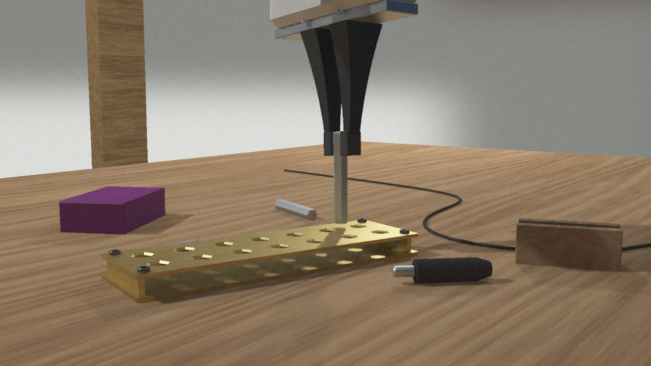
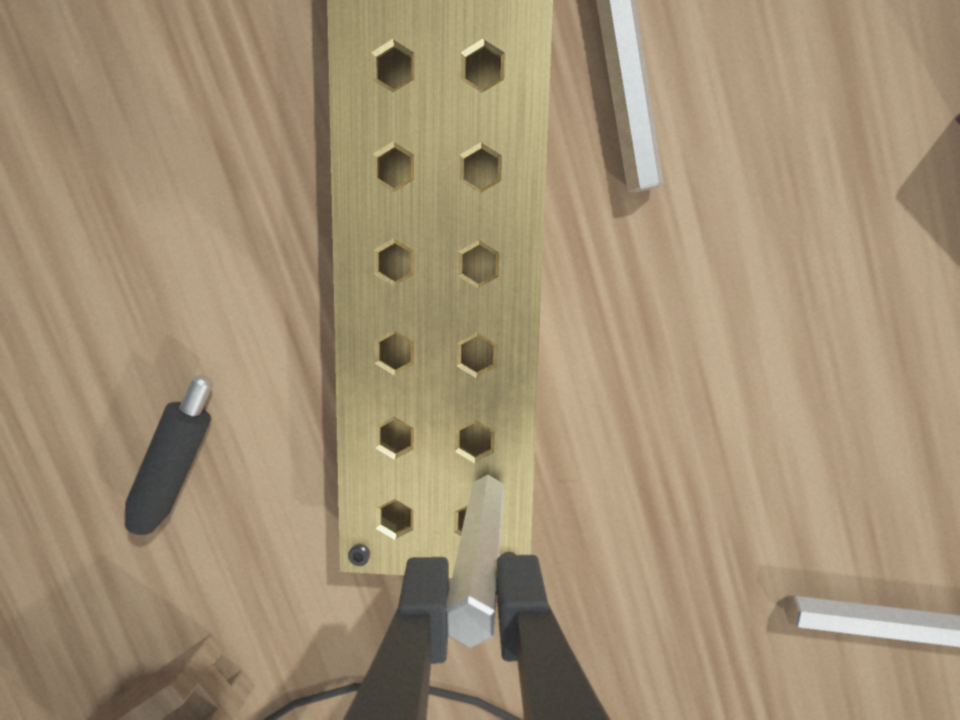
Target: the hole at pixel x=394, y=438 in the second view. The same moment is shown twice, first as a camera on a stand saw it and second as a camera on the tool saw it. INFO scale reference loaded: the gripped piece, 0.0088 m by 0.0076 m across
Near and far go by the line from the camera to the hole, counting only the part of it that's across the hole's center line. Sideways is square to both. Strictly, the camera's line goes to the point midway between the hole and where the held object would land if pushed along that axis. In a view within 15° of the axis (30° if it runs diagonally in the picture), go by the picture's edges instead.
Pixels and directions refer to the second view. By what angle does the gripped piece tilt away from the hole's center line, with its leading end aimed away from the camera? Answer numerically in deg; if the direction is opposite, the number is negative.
+1
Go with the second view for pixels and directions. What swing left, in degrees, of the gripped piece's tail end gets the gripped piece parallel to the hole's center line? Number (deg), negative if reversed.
0
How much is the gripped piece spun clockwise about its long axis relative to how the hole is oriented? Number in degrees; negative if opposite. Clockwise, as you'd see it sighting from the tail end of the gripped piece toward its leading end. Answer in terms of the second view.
-2
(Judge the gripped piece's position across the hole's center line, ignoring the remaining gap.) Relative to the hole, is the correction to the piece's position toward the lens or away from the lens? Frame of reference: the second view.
Toward the lens
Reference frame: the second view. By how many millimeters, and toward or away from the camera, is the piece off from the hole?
3.3 mm away from the camera.
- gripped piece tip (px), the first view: [340, 222]
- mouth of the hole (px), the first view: [348, 236]
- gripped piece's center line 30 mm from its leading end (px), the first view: [340, 172]
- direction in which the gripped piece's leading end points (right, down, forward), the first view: [0.01, 0.99, 0.14]
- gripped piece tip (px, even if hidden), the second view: [487, 490]
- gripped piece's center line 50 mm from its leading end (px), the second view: [471, 610]
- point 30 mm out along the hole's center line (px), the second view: [362, 483]
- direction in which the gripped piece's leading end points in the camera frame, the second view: [0.07, -0.15, 0.99]
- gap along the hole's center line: 2.5 mm
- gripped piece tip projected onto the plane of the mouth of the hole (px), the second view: [488, 486]
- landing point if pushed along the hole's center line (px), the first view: [340, 227]
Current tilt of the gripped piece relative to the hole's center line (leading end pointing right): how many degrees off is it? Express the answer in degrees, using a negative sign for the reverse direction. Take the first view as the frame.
0
